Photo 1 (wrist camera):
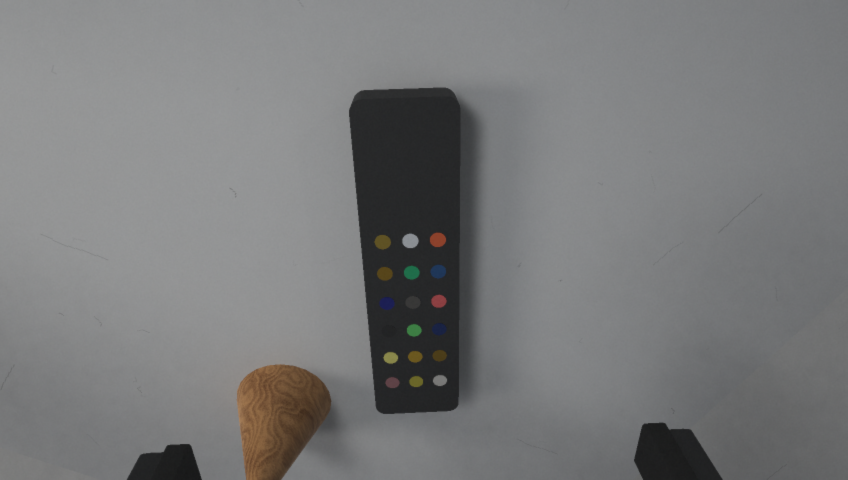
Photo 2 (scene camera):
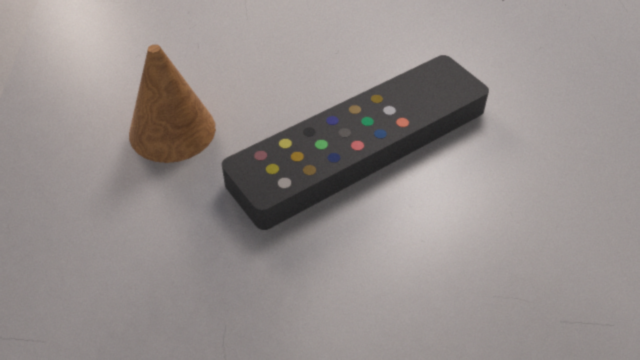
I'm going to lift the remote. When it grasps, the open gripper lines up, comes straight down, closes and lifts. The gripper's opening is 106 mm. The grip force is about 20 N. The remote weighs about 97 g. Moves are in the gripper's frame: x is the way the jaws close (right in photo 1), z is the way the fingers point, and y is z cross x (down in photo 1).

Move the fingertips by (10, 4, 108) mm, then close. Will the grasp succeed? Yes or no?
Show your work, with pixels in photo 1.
Open fingertips: (310, 256) and (557, 247)
Their height above the table: 23 mm
Way in: clear.
Between the pads: nothing. They close 5 mm short of it.
Answer: No

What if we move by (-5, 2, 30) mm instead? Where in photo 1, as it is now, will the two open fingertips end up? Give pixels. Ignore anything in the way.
(217, 380) and (578, 365)

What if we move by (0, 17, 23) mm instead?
(237, 437) and (596, 421)
